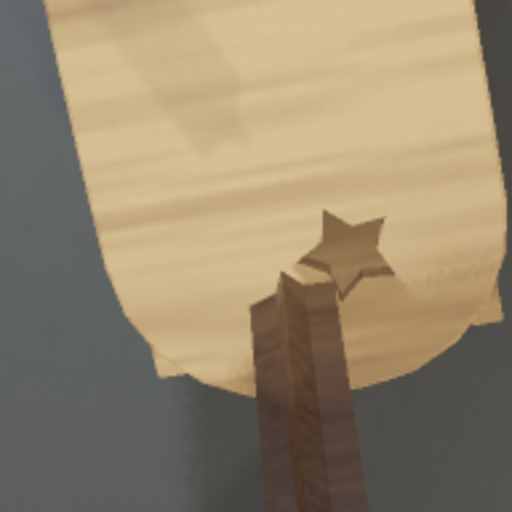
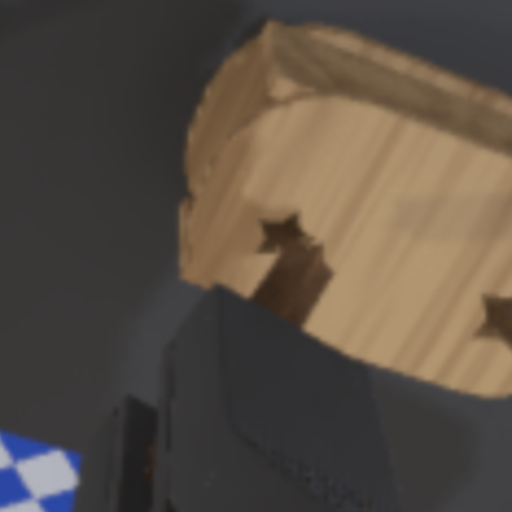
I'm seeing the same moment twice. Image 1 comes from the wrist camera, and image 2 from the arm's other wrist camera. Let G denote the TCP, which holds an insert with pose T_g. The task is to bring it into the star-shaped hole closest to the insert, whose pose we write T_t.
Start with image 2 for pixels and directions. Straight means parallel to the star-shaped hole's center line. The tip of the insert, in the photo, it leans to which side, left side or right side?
right

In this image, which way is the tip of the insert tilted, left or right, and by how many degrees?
Right, 19 degrees

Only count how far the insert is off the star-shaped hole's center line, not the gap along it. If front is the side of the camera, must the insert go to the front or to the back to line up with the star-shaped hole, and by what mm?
To the back, 3.5 mm.

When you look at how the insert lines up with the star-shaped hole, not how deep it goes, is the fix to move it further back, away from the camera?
Yes

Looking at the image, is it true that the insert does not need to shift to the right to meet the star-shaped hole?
Yes

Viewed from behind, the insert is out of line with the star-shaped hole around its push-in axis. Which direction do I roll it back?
Counterclockwise

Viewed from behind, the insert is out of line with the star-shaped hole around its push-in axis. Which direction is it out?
Clockwise

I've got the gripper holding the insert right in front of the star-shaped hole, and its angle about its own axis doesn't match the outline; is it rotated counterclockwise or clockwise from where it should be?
It's rotated 11° clockwise from where it should be.

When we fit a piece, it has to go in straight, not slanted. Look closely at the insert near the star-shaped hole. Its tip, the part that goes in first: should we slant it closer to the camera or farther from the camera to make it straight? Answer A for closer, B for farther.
A

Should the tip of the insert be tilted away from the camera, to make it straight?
No
